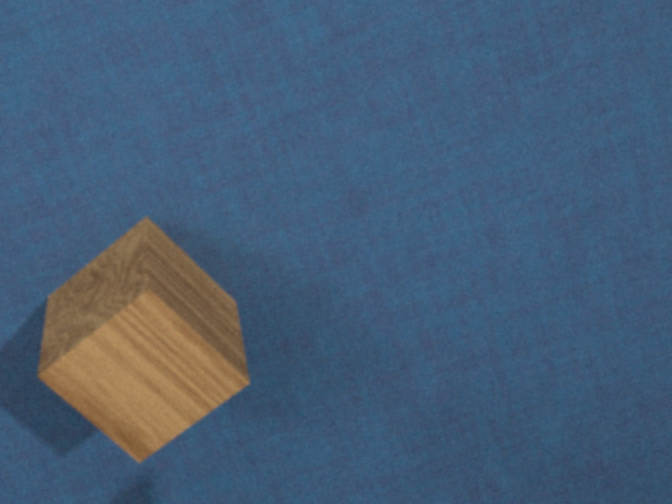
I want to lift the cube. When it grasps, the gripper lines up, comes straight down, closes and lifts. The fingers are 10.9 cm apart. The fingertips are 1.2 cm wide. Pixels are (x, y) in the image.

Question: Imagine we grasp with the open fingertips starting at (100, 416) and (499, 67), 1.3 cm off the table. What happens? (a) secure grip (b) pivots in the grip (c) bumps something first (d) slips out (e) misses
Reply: a
